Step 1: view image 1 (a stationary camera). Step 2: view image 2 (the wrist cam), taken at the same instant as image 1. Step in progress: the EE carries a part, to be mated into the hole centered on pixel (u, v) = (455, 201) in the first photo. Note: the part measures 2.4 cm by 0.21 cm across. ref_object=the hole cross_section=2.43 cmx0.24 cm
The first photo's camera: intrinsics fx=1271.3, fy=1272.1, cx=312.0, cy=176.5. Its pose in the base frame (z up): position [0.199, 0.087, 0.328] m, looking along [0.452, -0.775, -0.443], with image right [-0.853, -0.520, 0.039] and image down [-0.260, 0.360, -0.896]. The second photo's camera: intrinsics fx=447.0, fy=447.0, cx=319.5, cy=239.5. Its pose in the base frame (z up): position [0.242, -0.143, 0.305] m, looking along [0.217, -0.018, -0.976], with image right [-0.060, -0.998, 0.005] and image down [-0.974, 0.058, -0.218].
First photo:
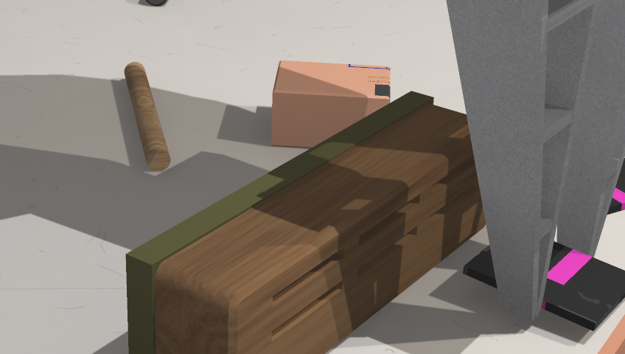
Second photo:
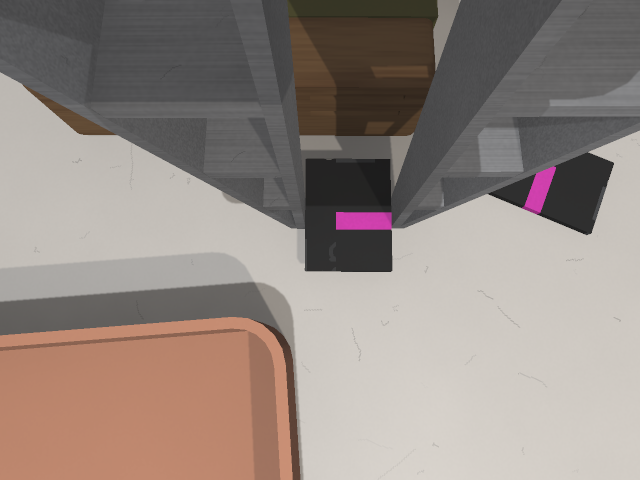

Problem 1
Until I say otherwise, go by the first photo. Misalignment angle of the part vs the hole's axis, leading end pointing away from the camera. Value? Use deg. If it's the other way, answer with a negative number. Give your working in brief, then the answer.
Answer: If it were straight, the part would be seen about 69° from end-on
It's seen about 71° from end-on
Its tail end leans 71 - 69 = 2° away from the camera, so its leading end points toward the camera
Final answer: -2
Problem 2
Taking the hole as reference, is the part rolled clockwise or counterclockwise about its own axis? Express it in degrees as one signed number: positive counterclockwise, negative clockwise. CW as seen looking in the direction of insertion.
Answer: 1
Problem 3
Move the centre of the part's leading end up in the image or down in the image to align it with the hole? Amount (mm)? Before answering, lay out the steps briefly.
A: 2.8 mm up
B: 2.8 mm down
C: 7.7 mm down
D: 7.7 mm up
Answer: Leading end at [488, 248], hole at [455, 201]
Gap along the axis ≈ 10.2 mm
Pushed straight in, it lands at [449, 234]
Its miss has a component of 33.0 px down in the image
Scale that way ≈ 4.3 px/mm
Offset = 33.0 / 4.3 = 7.7 mm
Final answer: D
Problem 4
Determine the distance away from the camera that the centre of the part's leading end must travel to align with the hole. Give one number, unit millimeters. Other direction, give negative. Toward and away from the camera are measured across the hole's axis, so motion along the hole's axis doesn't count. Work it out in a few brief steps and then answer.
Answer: The first photo: leading end at [488, 248], hole at [455, 201]
The second photo: leading end at [347, 159], hole at [354, 113]
Let g be the gap along the axis, d the offset away from the first photo's camera, and s the offset downward in the first photo
s ≈ 7.7 mm
In the first photo it looks 10.4 mm out along the axis: 0.92 g + 0.4 d - 0.01 s = 10.4
In the second photo it looks -2.2 mm across the axis (right is positive): 0.81 d - 0.58 s = -2.2
Solving: g = 10.2 mm, d = 2.8 mm
Final answer: -2.8
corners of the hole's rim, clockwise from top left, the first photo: [429, 216], [481, 178], [480, 188], [428, 226]
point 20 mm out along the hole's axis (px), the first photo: [534, 227]
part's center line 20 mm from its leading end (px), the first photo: [567, 281]
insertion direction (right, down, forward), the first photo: [-0.82, -0.28, 0.50]
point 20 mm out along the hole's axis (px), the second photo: [356, 182]
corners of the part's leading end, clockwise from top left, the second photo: [305, 158], [390, 158], [389, 160], [305, 160]
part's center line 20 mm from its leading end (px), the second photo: [348, 228]
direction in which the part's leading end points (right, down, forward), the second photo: [0.00, -0.99, 0.14]
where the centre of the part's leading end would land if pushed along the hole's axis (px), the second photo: [347, 126]
